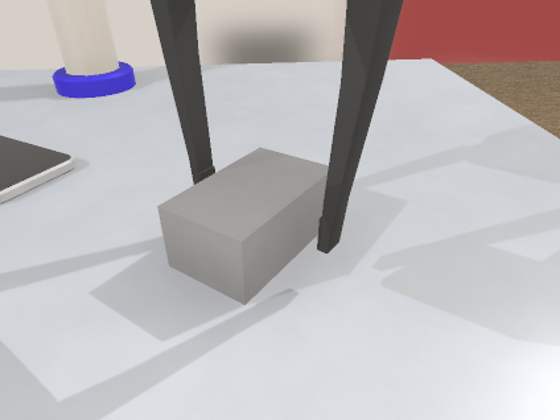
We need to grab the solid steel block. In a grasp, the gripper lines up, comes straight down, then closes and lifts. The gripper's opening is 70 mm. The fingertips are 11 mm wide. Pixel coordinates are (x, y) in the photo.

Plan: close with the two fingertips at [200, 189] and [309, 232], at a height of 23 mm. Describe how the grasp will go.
It's held firmly, and lifts cleanly.
